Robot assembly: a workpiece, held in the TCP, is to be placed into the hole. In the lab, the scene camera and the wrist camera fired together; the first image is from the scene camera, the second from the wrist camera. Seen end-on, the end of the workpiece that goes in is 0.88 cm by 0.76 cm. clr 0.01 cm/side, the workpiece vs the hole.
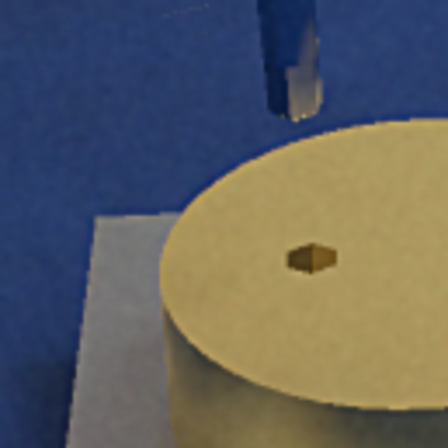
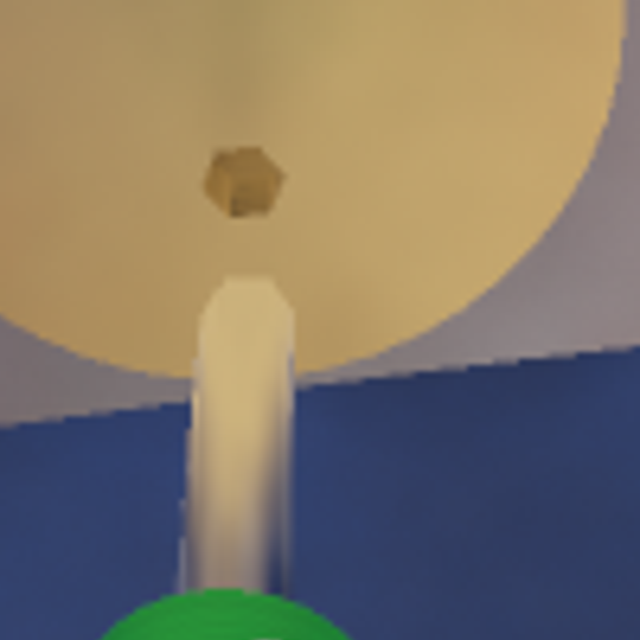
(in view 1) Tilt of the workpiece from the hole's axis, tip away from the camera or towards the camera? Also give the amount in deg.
away, 1 deg

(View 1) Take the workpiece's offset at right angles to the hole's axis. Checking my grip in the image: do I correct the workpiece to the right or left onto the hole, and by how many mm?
Right, 1.3 mm

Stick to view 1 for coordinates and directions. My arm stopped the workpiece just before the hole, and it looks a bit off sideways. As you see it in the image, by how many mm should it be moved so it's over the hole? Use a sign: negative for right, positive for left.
-1.3 mm

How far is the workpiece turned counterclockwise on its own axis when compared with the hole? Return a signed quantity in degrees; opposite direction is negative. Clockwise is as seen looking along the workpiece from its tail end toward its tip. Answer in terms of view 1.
-8

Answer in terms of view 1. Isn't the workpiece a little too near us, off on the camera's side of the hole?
Yes

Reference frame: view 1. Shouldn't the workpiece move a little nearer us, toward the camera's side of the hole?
No
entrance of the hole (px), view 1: (311, 258)
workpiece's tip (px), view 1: (295, 107)
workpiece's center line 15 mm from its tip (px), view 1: (288, 24)
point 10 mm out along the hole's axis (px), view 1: (308, 205)
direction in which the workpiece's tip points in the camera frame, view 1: [-0.02, 0.88, 0.47]
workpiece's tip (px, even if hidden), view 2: (247, 311)
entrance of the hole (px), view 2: (243, 182)
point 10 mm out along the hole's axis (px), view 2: (237, 220)
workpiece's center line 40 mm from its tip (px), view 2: (235, 550)
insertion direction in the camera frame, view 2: [0.00, -0.57, 0.82]
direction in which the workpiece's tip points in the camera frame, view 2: [-0.03, -0.60, 0.80]
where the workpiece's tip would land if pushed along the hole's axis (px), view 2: (262, 190)
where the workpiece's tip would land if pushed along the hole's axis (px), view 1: (303, 265)
